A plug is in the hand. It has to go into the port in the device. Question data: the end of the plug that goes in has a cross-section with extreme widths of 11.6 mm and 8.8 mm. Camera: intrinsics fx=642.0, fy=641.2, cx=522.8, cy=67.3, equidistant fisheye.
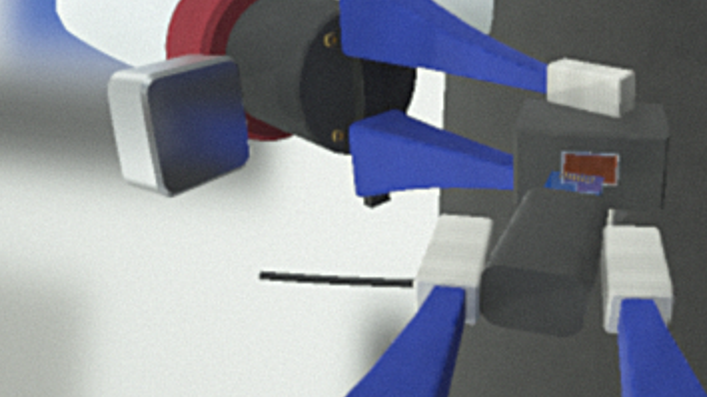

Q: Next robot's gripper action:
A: Swing the plug's rear end 6 degrees right, pivoting on its leading end. Roll it 2 degrees counterclockwise, as seen from its rear end. Shift the plug 2 mm right and 2 mm to the near side. Then guide it straight in.

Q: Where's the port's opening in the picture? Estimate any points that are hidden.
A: (590, 169)

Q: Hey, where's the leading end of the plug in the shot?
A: (577, 187)

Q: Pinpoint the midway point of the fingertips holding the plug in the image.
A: (547, 240)

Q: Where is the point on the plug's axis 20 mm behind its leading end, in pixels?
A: (561, 227)

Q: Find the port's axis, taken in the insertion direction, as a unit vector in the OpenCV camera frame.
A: [0.13, -0.25, 0.96]

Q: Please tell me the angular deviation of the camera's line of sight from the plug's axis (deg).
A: 25

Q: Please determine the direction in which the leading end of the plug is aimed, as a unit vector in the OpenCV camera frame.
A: [0.23, -0.22, 0.95]

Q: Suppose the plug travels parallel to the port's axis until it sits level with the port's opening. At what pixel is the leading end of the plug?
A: (578, 174)

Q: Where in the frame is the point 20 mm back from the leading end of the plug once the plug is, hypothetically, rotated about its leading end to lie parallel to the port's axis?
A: (571, 230)
